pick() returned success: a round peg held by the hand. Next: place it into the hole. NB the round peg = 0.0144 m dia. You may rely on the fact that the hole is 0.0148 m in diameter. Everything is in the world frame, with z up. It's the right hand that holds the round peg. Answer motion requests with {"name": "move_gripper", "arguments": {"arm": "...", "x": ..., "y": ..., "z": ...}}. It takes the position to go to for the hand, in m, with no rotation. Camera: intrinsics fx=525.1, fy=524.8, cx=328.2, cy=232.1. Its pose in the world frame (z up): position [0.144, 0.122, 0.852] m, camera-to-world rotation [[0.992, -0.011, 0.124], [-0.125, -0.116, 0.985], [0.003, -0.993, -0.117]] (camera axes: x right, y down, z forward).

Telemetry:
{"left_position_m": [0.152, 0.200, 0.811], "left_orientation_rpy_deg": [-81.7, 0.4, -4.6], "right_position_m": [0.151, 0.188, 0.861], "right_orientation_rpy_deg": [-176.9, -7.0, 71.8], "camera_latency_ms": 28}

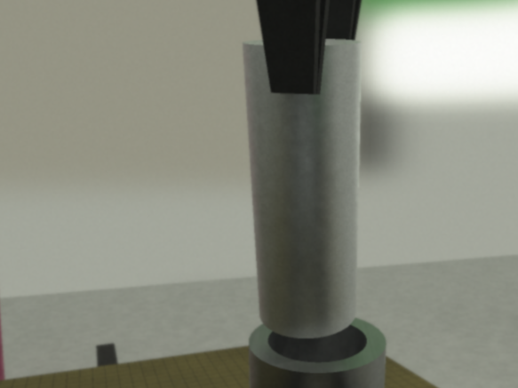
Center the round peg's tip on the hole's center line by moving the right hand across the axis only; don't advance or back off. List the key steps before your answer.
Now at [0.151, 0.188, 0.861]
Move by [0.001, -0.001, 0.000]
x: 0.151 + 0.001 = 0.152
y: 0.188 - 0.001 = 0.187
z: 0.861 + 0.000 = 0.861
Final answer: {"name": "move_gripper", "arguments": {"arm": "right", "x": 0.152, "y": 0.187, "z": 0.861}}
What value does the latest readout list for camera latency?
28 ms
